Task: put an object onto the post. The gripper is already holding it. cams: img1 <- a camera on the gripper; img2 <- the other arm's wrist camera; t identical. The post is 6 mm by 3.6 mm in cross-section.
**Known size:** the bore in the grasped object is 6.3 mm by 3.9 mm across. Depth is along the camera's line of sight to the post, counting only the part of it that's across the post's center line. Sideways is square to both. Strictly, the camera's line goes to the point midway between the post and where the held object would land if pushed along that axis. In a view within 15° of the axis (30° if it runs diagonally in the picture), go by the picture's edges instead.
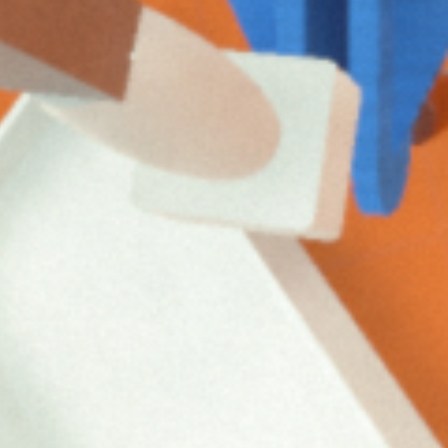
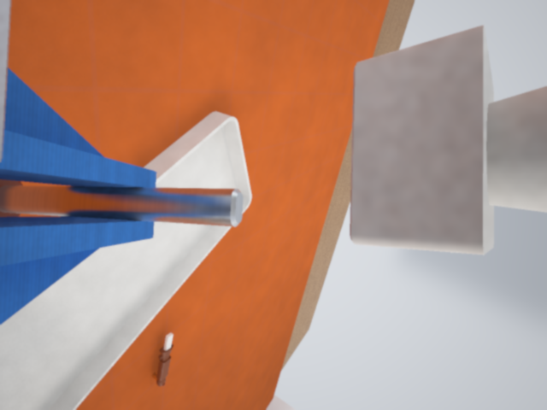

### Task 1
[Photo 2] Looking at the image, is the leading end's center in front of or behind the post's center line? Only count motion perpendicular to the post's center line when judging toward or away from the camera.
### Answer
In front
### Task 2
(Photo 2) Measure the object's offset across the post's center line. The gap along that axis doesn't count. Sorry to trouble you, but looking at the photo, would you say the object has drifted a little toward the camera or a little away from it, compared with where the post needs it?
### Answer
toward
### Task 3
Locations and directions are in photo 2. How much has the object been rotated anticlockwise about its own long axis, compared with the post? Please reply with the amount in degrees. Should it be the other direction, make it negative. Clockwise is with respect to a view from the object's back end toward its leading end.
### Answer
0
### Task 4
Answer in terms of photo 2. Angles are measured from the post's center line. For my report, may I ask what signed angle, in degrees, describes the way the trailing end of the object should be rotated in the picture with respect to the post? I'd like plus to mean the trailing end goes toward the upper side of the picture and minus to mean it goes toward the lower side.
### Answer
-3°
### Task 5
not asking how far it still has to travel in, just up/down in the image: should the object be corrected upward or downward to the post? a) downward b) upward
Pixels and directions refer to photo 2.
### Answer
a
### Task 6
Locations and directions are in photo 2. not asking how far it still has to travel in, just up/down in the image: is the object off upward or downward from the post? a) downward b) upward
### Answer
b
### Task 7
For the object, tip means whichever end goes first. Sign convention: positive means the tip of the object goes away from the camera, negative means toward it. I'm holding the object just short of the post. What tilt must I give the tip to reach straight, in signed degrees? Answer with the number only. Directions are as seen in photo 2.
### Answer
-17
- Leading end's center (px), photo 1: [265, 152]
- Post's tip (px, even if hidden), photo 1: [279, 180]
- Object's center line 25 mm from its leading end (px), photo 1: [175, 103]
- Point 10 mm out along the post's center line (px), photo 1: [248, 196]
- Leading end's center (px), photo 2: [378, 164]
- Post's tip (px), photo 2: [239, 207]
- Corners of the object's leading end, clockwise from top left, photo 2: [352, 58], [399, 108], [397, 240], [347, 244]
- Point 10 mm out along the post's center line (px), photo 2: [301, 210]
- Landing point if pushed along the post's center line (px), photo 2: [219, 166]
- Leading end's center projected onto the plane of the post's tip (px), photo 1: [327, 125]
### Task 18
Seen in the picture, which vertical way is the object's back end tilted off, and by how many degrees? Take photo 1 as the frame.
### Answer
Up, 15°
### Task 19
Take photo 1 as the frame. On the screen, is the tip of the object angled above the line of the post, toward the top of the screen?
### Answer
No
